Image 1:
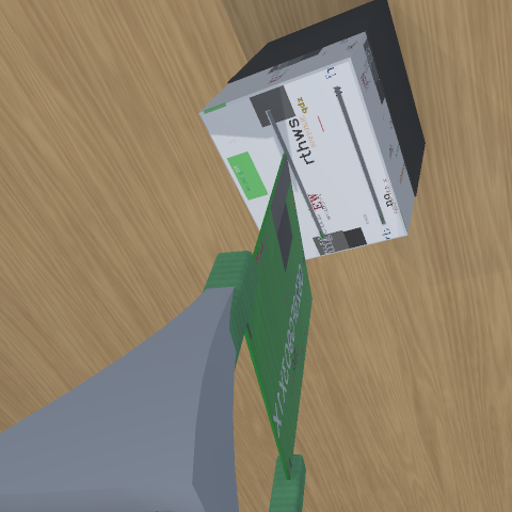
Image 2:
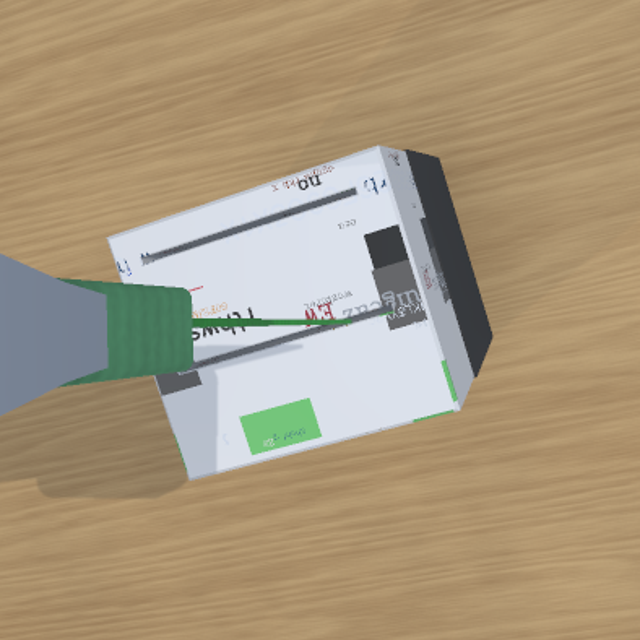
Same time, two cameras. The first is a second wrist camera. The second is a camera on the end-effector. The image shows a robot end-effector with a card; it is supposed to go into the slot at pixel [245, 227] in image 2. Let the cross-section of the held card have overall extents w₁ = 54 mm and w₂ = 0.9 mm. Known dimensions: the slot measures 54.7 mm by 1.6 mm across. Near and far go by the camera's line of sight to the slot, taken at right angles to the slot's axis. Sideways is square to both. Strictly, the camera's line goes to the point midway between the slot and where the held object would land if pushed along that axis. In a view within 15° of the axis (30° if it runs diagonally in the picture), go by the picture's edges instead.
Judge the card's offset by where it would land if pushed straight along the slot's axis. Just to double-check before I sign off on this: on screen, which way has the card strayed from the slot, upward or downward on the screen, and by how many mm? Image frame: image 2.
Downward, 17 mm

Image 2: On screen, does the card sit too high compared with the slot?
No

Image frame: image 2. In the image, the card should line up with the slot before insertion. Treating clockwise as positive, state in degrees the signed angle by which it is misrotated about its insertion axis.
+14°

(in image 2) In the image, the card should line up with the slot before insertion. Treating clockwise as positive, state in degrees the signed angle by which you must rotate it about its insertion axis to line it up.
-14°

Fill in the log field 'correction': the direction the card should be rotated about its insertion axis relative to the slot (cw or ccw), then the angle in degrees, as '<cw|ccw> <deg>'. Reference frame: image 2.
ccw 14

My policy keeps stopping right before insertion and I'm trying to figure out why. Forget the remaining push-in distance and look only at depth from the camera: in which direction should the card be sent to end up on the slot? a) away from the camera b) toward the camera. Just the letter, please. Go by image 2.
a

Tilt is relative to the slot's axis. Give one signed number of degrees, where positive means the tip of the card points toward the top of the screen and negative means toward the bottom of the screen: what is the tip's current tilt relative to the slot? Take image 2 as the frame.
-9

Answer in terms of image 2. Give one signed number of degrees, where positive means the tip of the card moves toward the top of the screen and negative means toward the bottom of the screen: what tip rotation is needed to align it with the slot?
9
